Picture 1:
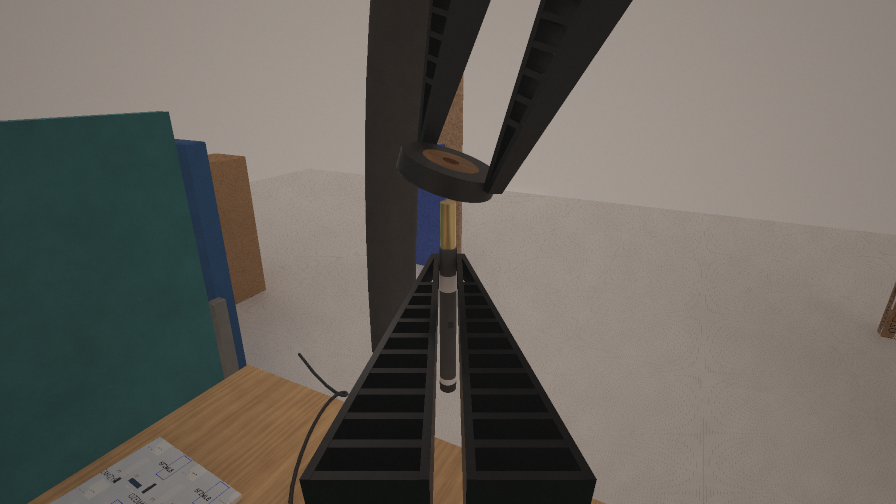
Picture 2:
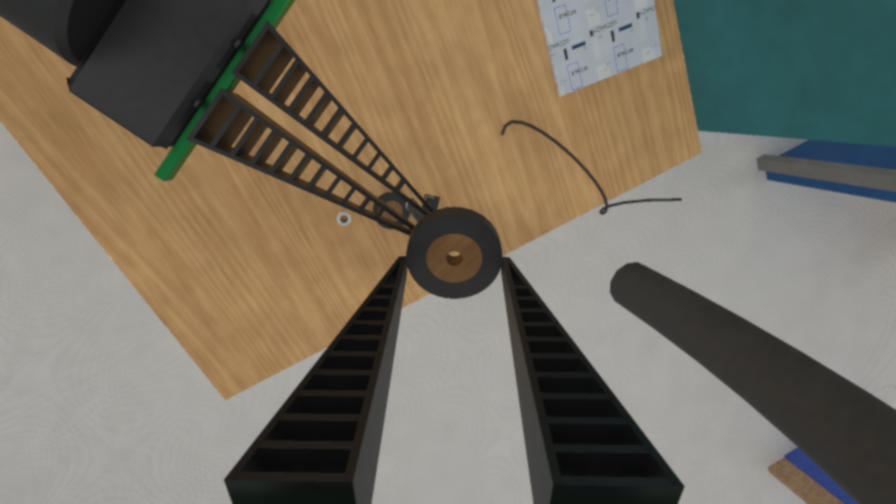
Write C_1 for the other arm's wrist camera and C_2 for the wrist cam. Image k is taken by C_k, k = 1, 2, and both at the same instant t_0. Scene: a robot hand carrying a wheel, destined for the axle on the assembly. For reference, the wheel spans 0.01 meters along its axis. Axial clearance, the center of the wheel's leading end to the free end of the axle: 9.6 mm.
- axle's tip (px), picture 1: (448,202)
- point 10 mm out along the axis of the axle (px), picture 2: (451,251)
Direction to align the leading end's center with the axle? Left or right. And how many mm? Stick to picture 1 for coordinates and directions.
1.6 mm right
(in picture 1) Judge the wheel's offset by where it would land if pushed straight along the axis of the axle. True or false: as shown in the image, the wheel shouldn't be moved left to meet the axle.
True
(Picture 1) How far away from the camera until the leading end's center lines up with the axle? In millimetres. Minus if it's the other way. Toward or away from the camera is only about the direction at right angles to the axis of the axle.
-0.7
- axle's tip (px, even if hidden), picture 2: (446,245)
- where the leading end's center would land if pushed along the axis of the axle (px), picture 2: (449,243)
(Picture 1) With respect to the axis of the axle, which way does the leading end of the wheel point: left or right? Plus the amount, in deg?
18° left
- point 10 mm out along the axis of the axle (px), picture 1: (448,180)
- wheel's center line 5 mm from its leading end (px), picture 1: (447,170)
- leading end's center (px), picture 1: (444,181)
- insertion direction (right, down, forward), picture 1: [0.00, 0.93, 0.36]
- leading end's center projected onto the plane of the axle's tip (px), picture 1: (444,201)
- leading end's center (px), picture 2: (454,249)
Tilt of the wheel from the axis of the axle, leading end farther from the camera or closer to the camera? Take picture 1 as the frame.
farther
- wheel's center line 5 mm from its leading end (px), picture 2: (454,254)
